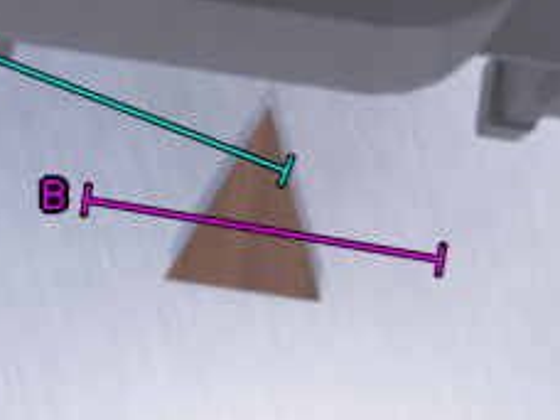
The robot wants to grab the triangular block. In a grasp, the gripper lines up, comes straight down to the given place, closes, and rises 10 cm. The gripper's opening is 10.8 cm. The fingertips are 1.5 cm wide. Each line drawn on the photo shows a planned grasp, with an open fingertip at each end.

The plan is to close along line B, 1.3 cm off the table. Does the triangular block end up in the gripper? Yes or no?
Yes
